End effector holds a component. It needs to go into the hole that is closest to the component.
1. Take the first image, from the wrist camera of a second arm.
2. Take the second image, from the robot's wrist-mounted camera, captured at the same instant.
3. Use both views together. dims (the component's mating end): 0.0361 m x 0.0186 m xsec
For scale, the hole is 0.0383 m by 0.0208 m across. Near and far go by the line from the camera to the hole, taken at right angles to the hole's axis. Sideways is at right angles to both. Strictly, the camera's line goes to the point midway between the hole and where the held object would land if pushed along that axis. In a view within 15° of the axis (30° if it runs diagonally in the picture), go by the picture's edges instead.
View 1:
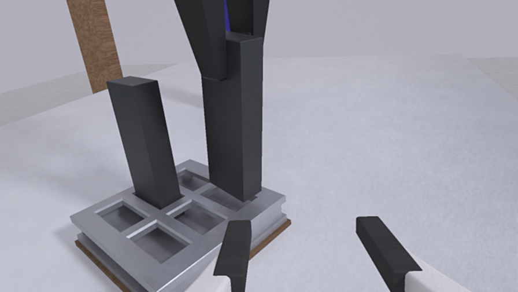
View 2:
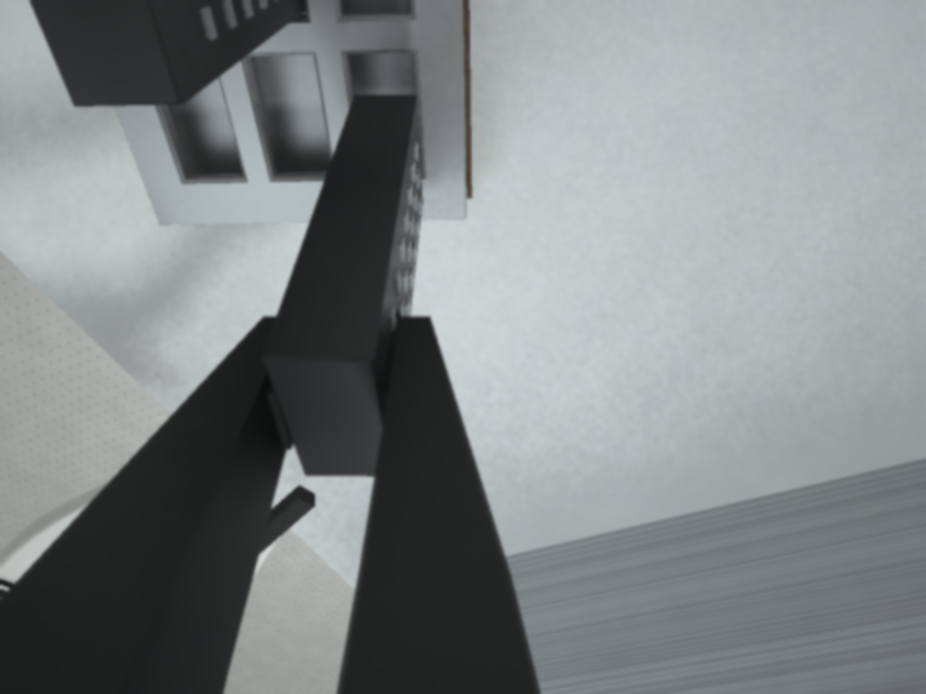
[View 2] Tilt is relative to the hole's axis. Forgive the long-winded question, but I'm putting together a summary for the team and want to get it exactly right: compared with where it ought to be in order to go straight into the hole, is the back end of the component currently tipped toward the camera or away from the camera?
Away
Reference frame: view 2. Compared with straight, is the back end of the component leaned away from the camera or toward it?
Away from the camera
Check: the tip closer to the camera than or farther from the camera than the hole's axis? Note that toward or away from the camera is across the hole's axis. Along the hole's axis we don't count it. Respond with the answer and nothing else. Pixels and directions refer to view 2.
Farther
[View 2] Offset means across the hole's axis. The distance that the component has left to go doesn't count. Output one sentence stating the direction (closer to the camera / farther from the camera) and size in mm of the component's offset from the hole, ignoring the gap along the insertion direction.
The component is 6.1 mm farther from the camera.
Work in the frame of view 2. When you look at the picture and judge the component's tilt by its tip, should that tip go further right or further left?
The tip should go further right.
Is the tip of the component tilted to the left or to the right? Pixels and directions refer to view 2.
The tip is tilted to the left.
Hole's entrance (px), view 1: [228, 195]
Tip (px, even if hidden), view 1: [235, 187]
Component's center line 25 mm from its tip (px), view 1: [234, 158]
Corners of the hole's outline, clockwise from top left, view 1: [201, 194], [221, 182], [255, 197], [236, 210]
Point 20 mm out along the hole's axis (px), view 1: [224, 172]
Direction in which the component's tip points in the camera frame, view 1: [-0.01, 0.88, 0.48]
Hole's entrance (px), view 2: [386, 119]
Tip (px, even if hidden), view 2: [391, 151]
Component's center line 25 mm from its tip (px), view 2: [382, 192]
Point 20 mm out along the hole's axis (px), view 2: [379, 140]
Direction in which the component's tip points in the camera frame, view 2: [0.01, -0.71, 0.70]
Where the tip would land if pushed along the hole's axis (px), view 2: [393, 141]
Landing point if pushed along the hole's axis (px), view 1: [236, 197]
